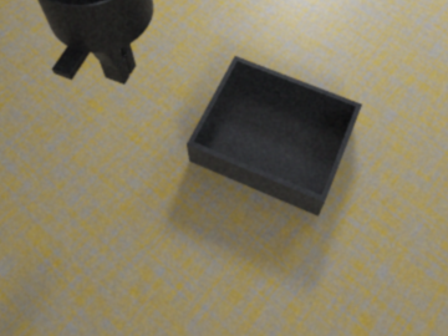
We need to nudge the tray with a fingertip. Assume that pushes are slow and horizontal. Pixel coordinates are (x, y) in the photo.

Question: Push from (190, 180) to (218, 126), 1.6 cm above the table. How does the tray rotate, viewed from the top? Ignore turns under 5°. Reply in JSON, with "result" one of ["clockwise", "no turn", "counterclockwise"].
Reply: {"result": "clockwise"}
